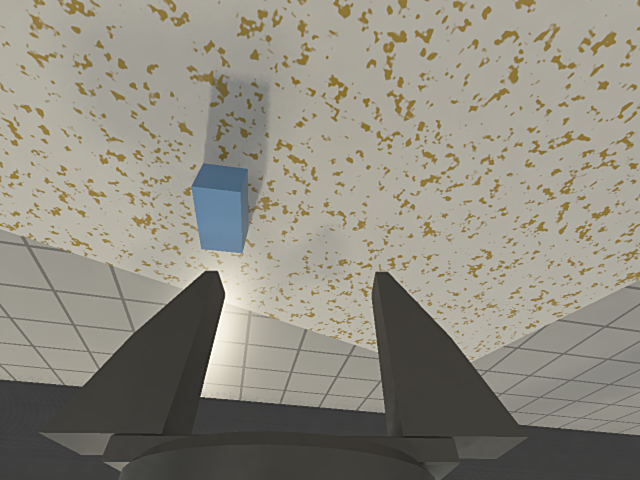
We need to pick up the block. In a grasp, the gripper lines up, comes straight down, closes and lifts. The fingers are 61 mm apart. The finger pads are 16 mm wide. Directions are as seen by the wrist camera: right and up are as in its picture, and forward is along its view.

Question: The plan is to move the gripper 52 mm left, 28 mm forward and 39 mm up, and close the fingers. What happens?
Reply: It's held firmly, and lifts cleanly.
